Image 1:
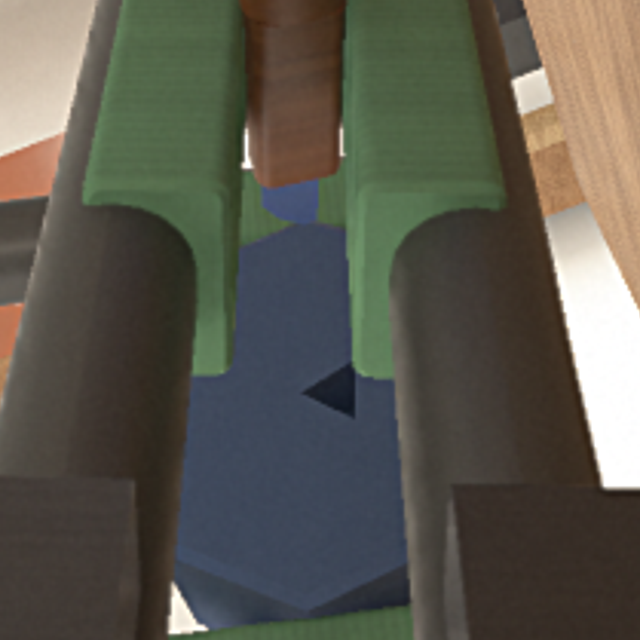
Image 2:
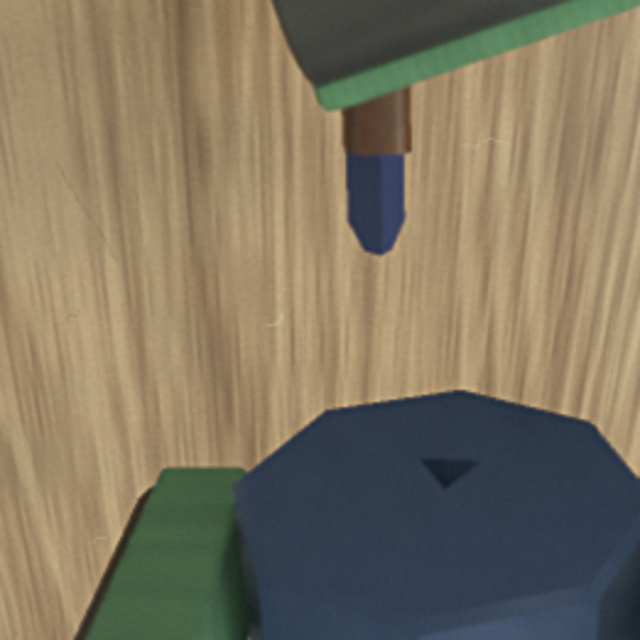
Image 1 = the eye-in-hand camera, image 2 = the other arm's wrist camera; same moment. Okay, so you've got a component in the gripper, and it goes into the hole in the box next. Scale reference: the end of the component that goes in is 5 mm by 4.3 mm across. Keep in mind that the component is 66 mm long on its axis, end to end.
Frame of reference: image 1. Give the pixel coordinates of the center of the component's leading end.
(294, 215)

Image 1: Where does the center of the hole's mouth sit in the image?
(336, 390)

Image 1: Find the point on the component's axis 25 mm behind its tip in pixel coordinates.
(294, 34)

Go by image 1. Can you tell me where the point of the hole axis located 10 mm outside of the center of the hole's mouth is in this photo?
(320, 339)

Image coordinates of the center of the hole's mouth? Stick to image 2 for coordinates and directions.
(448, 469)

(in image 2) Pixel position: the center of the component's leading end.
(379, 252)

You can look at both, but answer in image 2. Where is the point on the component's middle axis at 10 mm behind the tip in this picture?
(376, 133)

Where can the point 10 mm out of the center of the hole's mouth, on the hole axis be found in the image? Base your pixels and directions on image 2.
(447, 375)

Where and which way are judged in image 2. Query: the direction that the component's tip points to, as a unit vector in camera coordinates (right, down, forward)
[0.00, 0.94, 0.35]

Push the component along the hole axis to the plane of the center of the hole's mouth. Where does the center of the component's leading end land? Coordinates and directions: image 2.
(387, 469)

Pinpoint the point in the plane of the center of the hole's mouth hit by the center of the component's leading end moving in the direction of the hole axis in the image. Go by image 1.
(330, 336)

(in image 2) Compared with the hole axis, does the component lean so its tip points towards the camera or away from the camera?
Towards

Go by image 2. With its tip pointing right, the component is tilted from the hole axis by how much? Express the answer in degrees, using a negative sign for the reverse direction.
0

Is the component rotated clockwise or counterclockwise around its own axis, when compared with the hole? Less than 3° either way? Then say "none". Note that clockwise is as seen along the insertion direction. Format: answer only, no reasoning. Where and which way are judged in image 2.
Counterclockwise

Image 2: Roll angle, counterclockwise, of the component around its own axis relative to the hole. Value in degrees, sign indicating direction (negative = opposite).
+15

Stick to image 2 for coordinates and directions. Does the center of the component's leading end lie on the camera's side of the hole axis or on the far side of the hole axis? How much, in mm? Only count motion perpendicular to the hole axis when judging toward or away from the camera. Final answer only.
Far side, 0.2 mm

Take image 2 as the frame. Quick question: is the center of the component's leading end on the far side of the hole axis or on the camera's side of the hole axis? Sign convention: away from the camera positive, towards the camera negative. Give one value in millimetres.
+0.2
